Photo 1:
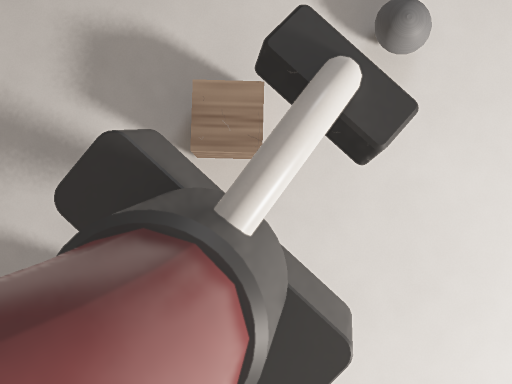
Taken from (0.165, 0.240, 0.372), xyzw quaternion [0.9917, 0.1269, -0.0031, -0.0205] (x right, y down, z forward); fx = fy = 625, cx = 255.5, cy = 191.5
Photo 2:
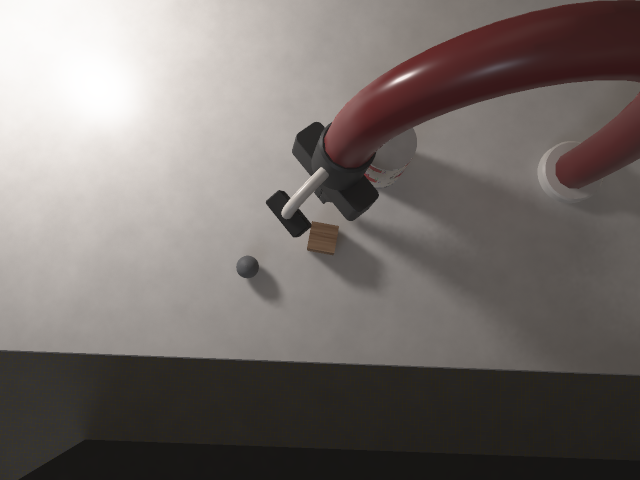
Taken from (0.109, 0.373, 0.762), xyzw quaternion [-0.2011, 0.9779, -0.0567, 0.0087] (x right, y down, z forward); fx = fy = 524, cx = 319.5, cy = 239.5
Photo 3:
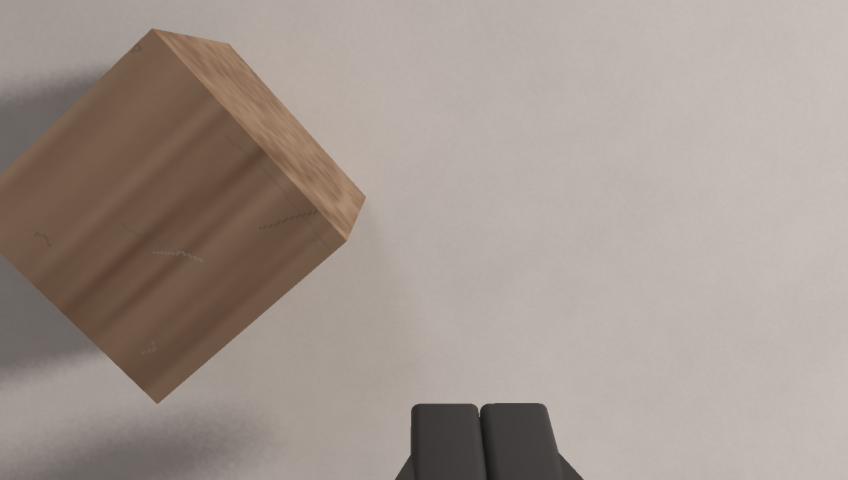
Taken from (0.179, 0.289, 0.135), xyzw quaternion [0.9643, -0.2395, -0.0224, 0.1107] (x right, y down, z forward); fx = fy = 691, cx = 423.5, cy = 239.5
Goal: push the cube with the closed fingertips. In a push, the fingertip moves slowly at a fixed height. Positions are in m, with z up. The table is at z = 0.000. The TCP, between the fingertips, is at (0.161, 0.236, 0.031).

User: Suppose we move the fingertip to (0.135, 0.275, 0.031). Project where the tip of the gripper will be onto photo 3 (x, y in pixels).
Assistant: (215, 299)

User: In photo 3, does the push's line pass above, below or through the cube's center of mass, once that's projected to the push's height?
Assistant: Below it

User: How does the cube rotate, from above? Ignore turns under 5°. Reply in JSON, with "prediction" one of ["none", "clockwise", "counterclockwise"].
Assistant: {"prediction": "clockwise"}

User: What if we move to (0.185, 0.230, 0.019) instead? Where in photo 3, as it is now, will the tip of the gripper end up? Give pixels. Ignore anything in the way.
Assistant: (603, 360)
